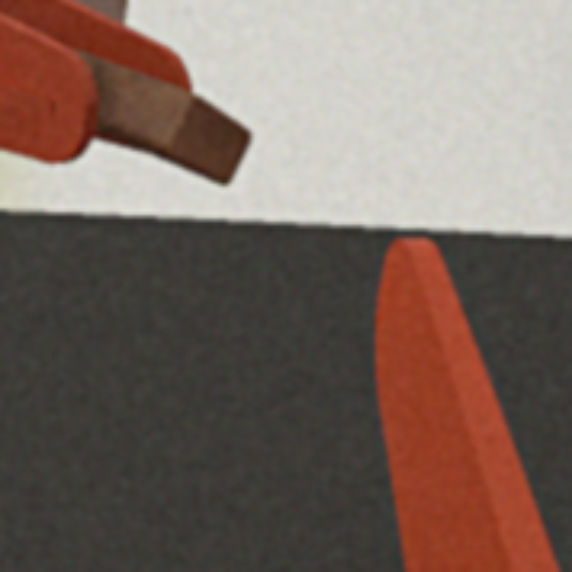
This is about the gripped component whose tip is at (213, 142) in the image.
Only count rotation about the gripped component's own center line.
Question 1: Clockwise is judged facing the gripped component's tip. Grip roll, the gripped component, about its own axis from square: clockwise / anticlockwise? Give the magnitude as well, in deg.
27 degrees clockwise
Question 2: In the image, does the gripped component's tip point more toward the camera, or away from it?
toward
